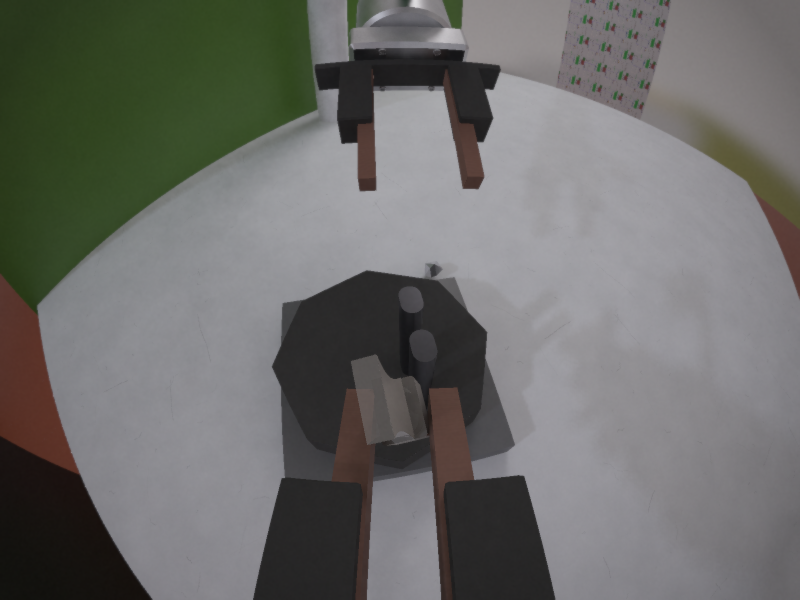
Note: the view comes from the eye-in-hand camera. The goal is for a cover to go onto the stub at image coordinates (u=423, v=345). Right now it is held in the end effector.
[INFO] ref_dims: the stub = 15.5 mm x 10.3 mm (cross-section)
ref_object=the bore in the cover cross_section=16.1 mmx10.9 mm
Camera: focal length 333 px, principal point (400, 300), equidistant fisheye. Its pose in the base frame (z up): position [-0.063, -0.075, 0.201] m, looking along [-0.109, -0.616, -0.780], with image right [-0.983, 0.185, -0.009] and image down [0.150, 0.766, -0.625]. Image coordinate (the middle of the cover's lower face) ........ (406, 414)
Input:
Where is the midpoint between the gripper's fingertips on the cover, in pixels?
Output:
(402, 402)

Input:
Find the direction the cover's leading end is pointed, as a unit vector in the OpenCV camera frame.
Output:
[0.20, 0.40, 0.89]

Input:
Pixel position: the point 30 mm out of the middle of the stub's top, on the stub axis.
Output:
(427, 298)

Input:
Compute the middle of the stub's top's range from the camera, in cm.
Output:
13.6 cm

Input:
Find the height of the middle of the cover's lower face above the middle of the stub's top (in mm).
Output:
4.4 mm

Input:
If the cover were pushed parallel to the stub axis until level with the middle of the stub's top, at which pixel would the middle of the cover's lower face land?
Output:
(406, 418)

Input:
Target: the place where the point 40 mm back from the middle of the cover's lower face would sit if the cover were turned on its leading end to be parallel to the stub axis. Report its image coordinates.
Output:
(407, 360)

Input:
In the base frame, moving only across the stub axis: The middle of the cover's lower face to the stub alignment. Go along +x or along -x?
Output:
-x

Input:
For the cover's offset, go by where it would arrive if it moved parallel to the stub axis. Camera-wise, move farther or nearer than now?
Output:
Farther

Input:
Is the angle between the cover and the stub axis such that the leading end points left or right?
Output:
right

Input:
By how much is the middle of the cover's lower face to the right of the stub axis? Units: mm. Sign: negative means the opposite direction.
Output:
-4.4

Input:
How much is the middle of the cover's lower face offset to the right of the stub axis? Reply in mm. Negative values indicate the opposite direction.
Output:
-4.4

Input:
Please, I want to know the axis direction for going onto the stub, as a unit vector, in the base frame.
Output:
[0.00, 0.00, -1.00]

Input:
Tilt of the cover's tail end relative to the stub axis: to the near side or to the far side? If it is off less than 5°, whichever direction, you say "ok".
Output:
near side

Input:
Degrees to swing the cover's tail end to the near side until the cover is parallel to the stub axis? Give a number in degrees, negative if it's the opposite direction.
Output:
-15

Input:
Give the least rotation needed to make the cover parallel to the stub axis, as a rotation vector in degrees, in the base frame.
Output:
[12, -13, 0]

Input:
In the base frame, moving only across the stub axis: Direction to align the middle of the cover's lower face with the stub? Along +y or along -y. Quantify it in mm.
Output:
-y, 29.0 mm

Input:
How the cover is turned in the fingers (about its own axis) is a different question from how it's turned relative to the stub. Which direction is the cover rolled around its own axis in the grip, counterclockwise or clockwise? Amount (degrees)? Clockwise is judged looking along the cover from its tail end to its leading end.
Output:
counterclockwise, 12°

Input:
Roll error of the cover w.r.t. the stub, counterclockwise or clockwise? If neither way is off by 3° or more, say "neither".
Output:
neither
